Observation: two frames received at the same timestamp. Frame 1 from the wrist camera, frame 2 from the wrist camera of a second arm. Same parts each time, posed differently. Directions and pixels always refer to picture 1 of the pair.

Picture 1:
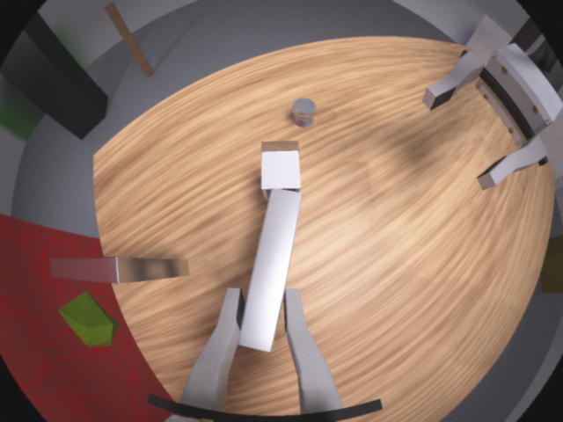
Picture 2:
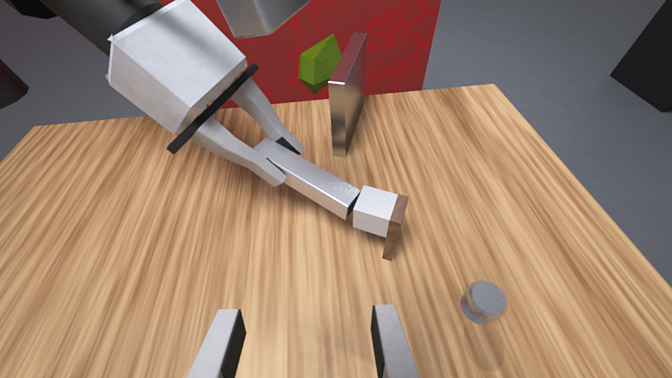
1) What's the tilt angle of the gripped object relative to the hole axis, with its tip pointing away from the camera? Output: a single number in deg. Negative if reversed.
6

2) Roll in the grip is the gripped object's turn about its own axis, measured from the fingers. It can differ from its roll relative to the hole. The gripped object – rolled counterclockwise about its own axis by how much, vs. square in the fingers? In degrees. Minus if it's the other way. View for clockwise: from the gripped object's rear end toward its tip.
2

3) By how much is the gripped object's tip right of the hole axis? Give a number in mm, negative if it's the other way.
3.7

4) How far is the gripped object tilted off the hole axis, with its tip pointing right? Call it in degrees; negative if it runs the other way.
12
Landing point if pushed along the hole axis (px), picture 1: (286, 192)
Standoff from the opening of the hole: 3.2 mm

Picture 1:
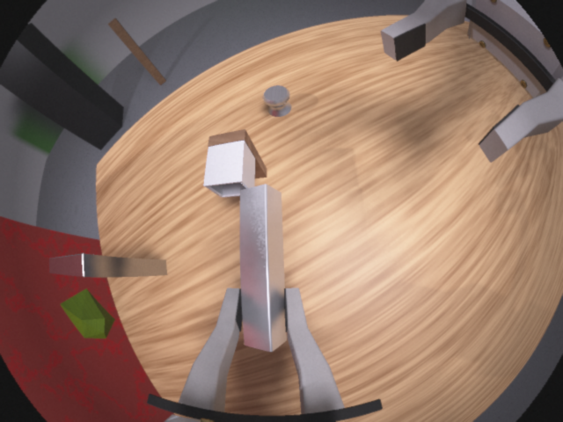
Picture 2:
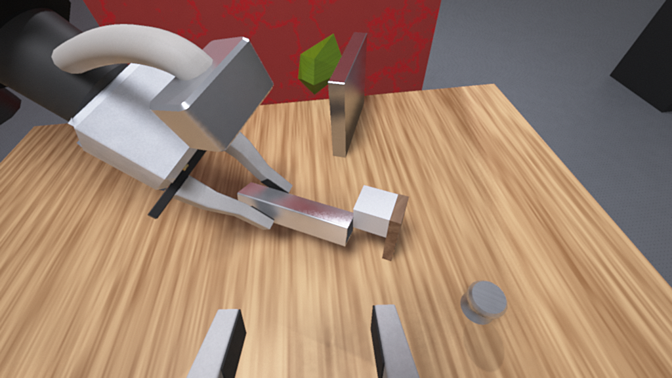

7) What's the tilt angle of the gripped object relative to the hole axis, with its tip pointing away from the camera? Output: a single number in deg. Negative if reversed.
0

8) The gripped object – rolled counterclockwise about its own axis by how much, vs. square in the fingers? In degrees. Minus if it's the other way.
29

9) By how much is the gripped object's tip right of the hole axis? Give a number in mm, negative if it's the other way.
19.8

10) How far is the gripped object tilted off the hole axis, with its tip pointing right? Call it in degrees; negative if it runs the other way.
0
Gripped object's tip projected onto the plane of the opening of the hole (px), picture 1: (261, 191)
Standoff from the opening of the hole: 0.2 mm

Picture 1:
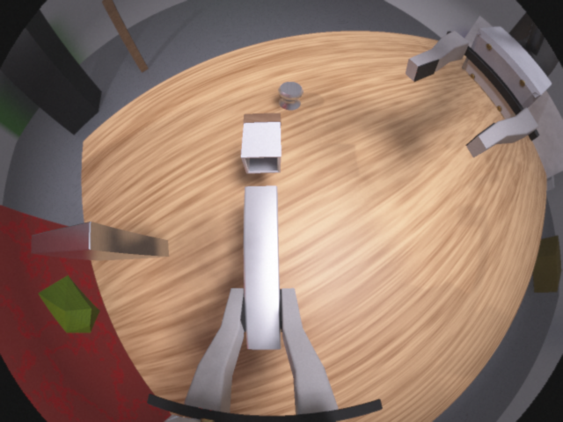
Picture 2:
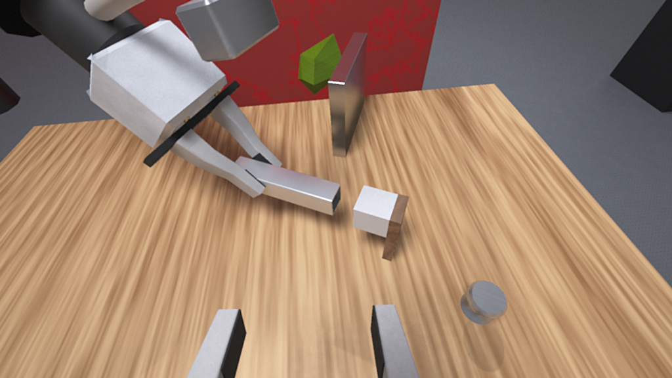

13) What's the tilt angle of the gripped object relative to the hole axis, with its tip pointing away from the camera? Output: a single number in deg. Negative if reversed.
0

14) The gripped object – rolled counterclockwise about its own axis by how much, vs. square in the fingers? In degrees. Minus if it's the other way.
0

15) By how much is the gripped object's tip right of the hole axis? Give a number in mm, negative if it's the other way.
0.0

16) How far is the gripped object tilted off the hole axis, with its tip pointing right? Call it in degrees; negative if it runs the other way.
0
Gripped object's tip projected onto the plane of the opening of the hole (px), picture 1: (262, 165)
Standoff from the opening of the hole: 18.8 mm

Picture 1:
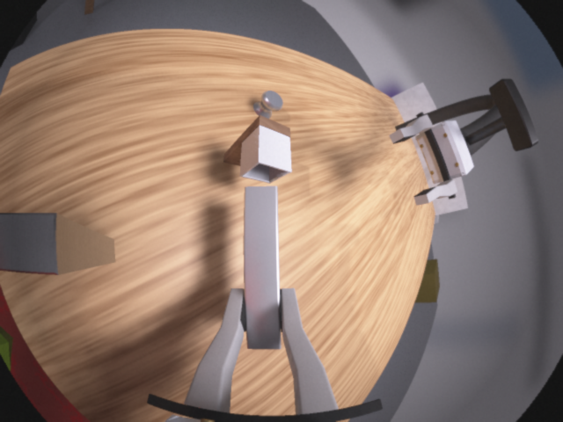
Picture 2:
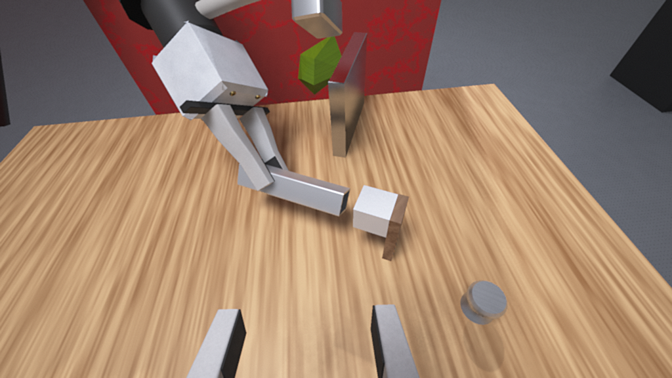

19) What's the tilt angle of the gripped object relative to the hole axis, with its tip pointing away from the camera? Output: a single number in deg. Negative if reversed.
0

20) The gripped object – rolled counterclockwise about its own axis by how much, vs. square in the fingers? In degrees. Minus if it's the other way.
0

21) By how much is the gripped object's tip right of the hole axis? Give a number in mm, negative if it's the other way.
-1.8

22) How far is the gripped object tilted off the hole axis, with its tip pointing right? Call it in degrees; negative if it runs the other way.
0
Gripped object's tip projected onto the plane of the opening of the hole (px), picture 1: (262, 174)
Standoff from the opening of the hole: 12.1 mm

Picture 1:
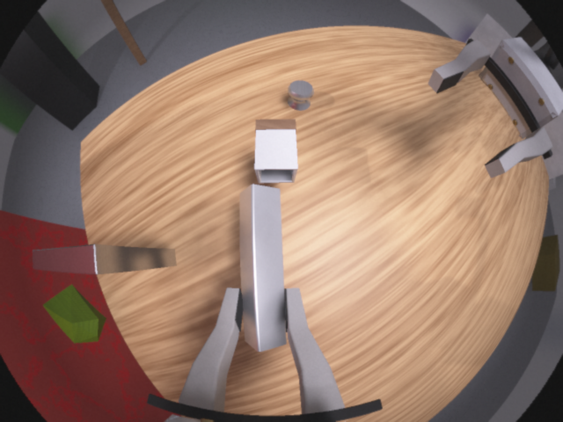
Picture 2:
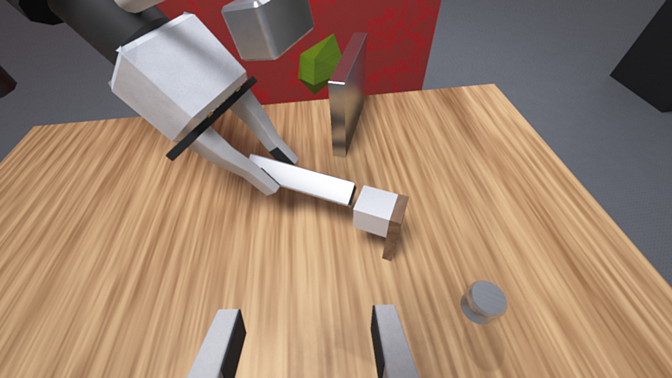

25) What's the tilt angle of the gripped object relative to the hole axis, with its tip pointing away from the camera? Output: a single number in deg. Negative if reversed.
2

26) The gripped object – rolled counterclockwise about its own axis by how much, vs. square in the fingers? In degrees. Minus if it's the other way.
-32

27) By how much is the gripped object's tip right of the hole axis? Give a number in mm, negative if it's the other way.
-10.7

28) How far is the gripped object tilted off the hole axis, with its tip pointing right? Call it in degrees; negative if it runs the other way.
-1
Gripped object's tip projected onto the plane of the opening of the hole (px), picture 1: (259, 178)
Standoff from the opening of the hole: 8.9 mm
